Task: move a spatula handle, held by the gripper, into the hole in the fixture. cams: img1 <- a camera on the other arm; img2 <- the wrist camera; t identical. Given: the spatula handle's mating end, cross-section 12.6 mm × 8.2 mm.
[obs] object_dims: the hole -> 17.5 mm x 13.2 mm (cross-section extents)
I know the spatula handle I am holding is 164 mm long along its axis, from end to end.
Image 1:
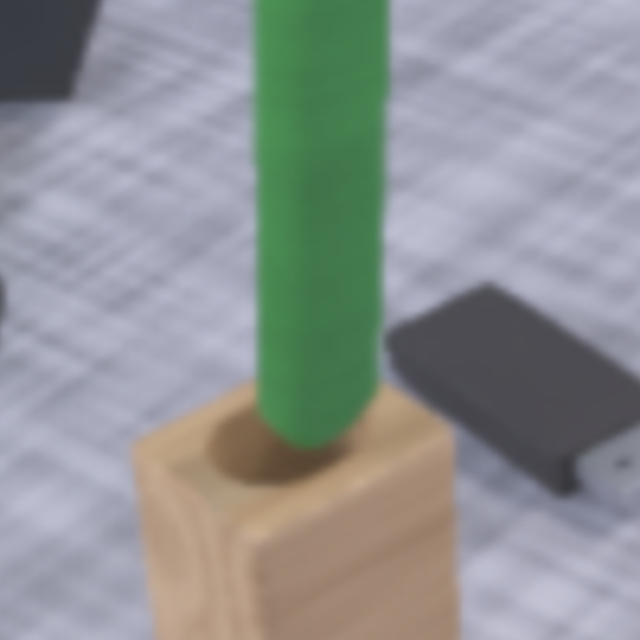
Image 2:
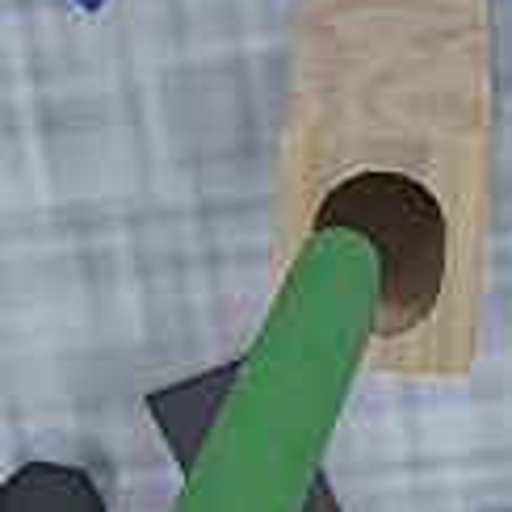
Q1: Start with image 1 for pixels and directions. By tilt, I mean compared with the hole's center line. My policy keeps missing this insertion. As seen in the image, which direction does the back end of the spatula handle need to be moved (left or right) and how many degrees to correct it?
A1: Left, 4 degrees
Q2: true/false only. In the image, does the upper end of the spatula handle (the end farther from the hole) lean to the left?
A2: false
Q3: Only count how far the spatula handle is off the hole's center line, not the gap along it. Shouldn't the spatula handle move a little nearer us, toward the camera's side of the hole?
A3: No
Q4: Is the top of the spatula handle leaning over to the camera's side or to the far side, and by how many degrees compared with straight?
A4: To the camera's side, 7 degrees.
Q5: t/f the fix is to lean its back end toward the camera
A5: false
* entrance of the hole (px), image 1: (291, 435)
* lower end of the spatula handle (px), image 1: (319, 424)
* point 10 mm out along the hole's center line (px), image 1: (283, 351)
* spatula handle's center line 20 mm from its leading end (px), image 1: (320, 264)
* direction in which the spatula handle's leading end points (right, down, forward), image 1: [-0.04, 0.75, 0.66]
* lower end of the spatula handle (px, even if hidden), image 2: (343, 274)
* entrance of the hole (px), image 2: (377, 256)
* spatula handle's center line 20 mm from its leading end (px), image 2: (308, 352)
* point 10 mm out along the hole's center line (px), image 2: (375, 295)
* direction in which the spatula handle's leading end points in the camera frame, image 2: [0.25, -0.50, 0.83]
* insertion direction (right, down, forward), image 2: [0.12, -0.53, 0.84]
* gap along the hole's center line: 2.6 mm
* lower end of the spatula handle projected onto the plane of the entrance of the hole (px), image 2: (344, 264)
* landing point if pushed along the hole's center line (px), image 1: (320, 445)
